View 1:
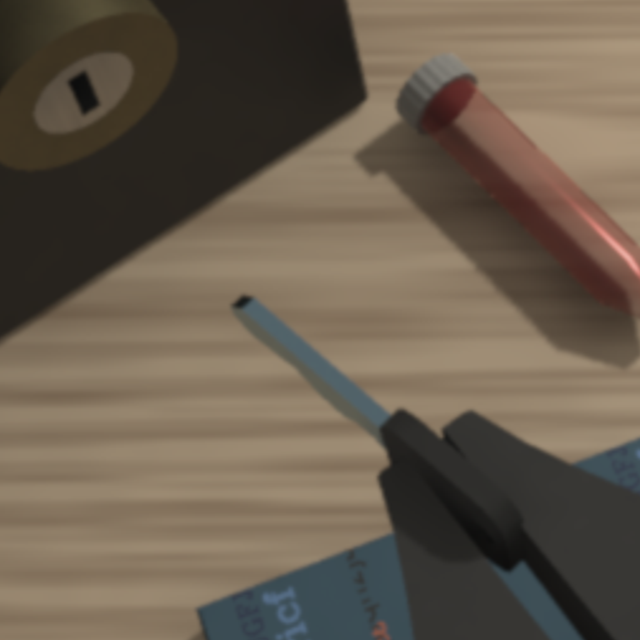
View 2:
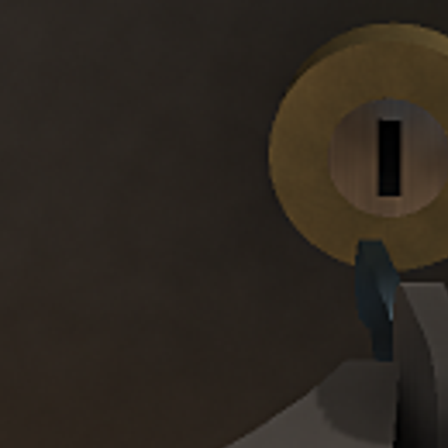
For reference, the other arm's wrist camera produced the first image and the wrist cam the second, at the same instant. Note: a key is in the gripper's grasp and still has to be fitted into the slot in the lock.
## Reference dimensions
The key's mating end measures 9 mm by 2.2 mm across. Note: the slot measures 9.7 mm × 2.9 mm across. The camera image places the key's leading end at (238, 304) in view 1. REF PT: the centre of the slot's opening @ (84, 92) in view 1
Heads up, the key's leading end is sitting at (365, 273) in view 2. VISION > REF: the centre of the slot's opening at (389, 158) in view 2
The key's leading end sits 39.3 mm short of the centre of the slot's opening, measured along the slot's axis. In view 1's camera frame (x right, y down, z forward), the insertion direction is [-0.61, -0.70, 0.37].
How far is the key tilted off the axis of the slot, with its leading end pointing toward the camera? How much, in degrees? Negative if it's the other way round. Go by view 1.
0
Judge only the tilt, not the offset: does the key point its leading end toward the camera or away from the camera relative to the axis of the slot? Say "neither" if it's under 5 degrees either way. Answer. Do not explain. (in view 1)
neither
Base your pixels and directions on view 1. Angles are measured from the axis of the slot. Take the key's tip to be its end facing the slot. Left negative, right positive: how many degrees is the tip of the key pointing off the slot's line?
-11°
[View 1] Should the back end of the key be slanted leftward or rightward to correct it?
It should be slanted leftward.
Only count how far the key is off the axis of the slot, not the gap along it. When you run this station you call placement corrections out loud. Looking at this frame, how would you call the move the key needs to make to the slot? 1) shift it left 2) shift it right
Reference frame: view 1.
2
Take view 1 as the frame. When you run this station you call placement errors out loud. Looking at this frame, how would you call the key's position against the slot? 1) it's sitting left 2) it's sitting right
1
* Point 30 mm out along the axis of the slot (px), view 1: (204, 250)
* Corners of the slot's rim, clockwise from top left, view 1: (66, 80), (85, 69), (101, 104), (82, 116)
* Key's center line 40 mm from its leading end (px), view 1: (462, 498)
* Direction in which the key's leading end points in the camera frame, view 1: [-0.75, -0.57, 0.34]
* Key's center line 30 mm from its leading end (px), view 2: (414, 396)
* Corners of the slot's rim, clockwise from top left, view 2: (377, 119), (402, 120), (400, 196), (376, 196)
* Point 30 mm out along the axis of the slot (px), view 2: (378, 241)
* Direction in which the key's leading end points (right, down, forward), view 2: [-0.18, -0.42, 0.89]
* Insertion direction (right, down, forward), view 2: [0.00, -0.45, 0.90]
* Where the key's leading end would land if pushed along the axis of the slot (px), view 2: (382, 157)
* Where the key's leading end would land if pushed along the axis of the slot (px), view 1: (79, 95)
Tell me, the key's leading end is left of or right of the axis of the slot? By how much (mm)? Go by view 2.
Left, 1 mm
